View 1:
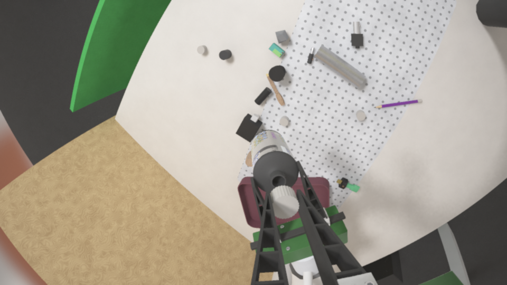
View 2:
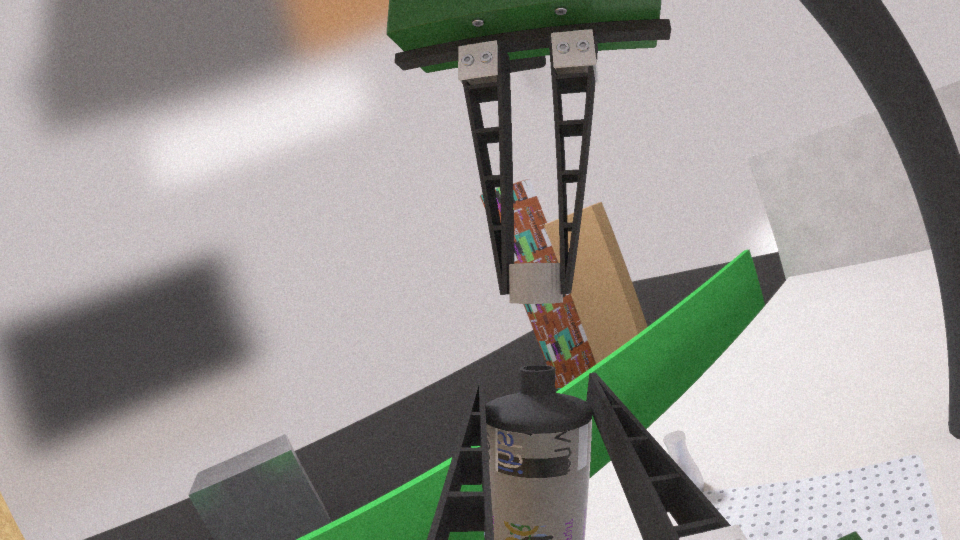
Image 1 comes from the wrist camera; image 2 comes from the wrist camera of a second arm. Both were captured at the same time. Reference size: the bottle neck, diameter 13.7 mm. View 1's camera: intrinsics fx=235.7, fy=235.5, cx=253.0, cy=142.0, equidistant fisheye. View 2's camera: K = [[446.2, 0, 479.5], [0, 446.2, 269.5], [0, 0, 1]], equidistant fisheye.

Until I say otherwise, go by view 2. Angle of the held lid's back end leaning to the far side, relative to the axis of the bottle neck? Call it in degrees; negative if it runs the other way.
0
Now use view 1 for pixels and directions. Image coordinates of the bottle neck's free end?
x=278, y=181
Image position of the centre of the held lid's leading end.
x=282, y=197
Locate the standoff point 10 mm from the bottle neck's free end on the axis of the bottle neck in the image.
x=280, y=187
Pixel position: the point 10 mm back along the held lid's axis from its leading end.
x=284, y=203
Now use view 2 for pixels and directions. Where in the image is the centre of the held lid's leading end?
x=536, y=302
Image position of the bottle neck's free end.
x=537, y=367
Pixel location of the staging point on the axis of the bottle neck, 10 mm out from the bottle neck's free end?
x=537, y=342
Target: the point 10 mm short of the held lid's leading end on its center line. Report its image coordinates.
x=535, y=276
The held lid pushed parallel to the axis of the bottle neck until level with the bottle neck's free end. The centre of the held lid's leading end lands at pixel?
x=536, y=368
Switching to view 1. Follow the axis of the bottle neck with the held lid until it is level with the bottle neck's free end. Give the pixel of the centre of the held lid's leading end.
x=278, y=182
